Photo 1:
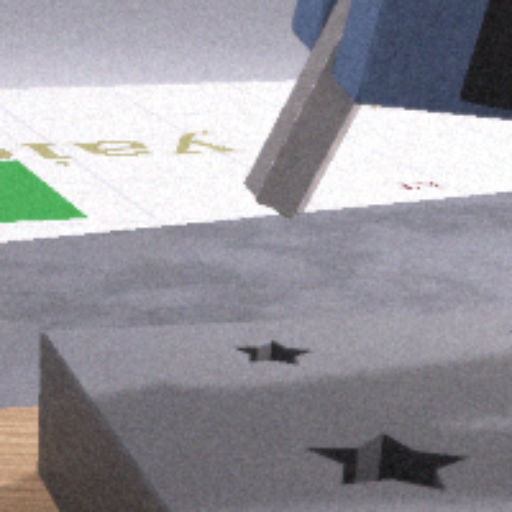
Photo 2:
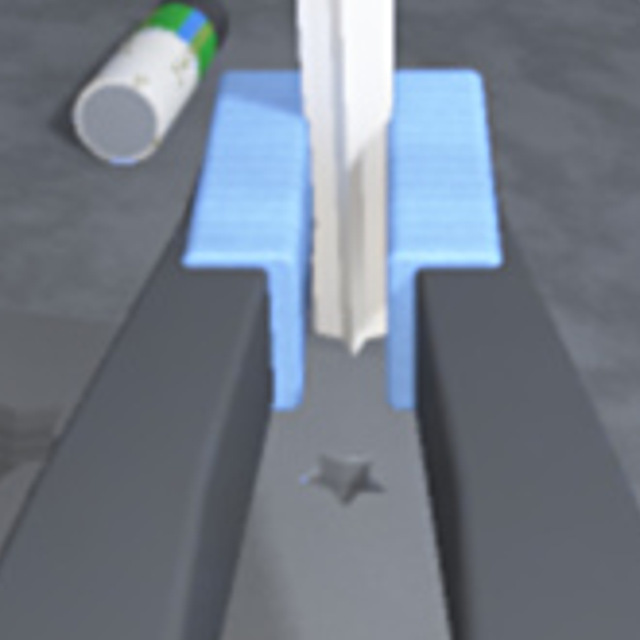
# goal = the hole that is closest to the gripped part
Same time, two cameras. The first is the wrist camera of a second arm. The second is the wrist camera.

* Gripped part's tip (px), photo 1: [271, 204]
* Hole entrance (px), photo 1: [272, 352]
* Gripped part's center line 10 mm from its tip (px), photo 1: [311, 130]
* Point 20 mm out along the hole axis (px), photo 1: [285, 197]
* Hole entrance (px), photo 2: [344, 476]
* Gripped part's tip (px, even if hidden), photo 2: [354, 326]
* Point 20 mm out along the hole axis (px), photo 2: [372, 337]
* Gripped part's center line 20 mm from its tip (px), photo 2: [350, 212]
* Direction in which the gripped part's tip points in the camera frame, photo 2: [0.00, 0.68, 0.73]
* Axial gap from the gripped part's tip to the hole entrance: 19.7 mm
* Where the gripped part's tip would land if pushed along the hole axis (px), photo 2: [327, 462]
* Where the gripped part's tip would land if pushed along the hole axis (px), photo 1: [259, 358]
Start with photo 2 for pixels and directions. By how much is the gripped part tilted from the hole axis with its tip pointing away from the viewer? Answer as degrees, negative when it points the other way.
23
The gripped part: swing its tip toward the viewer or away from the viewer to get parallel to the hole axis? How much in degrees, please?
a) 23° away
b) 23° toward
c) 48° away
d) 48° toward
b
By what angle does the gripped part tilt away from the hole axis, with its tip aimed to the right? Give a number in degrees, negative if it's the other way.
7
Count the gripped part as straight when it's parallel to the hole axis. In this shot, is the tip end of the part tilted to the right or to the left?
It's tilted to the right.
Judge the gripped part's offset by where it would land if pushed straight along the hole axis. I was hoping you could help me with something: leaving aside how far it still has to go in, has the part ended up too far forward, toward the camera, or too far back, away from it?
back
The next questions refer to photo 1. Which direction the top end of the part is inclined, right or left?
It is inclined to the right.
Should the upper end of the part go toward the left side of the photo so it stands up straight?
Yes
